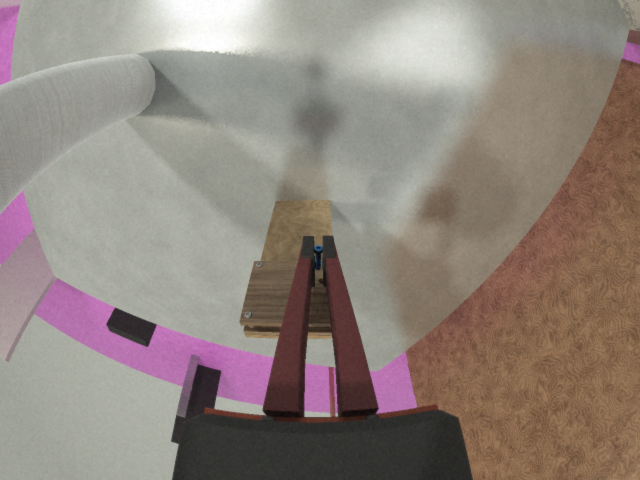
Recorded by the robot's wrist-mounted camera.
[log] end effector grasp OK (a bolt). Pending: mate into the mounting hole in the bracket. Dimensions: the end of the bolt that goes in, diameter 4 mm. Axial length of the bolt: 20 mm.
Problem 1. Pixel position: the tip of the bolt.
(317, 268)

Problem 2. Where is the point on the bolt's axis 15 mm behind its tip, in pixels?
(318, 253)

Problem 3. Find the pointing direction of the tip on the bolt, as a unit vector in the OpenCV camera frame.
[-0.02, 0.76, 0.65]

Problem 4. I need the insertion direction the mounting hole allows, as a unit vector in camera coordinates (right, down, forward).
[0.01, 0.79, 0.62]

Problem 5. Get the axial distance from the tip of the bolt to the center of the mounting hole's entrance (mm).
10.4 mm

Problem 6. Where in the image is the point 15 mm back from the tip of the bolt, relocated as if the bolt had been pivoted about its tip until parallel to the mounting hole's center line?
(317, 252)

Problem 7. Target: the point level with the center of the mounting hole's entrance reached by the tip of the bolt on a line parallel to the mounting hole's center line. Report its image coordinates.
(318, 278)

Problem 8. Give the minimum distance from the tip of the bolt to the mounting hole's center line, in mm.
3.7 mm
